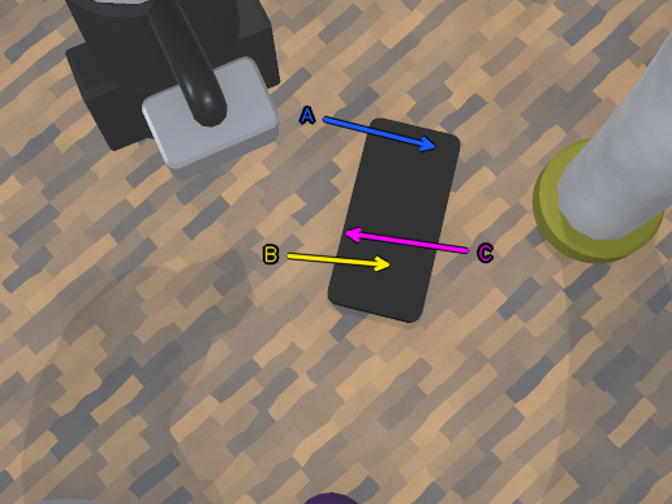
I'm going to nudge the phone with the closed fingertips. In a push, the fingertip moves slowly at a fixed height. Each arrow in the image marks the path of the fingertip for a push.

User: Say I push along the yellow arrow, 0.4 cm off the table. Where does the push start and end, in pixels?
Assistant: From (288, 255) to (386, 264)

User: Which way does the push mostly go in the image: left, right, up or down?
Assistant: right

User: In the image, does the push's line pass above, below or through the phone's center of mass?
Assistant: Below it

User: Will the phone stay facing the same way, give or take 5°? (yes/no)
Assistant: no
